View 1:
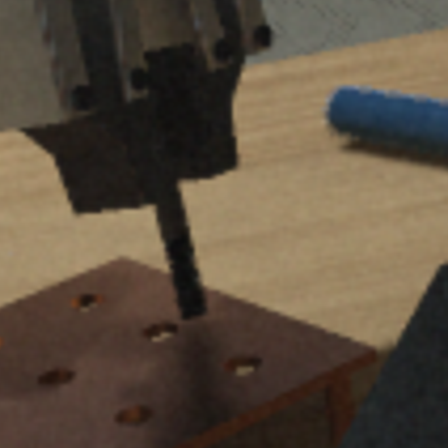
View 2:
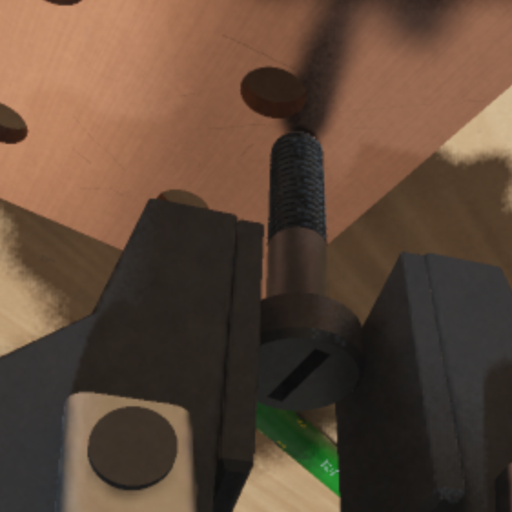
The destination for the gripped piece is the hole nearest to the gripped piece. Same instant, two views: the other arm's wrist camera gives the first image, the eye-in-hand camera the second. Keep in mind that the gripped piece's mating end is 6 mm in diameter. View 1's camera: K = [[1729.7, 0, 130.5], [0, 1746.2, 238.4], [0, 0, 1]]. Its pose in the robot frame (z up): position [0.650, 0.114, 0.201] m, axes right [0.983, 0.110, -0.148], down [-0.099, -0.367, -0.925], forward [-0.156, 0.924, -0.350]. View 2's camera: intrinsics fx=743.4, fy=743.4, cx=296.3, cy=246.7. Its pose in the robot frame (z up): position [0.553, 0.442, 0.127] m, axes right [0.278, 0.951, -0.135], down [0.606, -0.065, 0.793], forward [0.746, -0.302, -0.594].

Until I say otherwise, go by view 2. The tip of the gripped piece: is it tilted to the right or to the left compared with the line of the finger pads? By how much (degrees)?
0.0°
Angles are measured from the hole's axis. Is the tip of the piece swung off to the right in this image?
No.
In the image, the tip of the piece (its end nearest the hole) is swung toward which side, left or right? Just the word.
left
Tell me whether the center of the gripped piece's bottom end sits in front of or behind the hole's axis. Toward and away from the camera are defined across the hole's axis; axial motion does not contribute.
behind
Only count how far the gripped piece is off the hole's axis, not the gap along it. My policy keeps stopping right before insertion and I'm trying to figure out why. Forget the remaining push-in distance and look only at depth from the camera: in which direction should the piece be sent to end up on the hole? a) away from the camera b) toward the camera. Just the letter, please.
b
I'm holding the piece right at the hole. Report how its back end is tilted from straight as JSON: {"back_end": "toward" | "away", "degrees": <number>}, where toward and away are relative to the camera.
{"back_end": "toward", "degrees": 10.0}
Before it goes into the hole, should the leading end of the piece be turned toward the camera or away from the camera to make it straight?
toward
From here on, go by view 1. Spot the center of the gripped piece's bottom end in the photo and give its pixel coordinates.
[194, 315]
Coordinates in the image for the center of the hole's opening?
[160, 330]
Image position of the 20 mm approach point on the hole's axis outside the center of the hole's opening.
[145, 234]
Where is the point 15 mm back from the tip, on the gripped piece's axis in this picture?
[176, 239]
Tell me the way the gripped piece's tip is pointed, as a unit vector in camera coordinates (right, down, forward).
[0.23, 0.96, 0.17]
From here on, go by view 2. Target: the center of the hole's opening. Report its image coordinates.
[273, 93]
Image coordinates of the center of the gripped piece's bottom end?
[296, 151]
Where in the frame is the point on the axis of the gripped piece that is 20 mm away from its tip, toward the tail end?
[297, 281]
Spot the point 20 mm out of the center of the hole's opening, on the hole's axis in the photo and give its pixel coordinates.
[239, 239]
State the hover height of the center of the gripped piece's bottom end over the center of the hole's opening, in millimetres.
2.2
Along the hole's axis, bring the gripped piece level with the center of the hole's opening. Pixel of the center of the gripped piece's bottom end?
[299, 138]
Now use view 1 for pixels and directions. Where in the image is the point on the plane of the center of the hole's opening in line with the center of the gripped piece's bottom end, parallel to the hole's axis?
[196, 325]
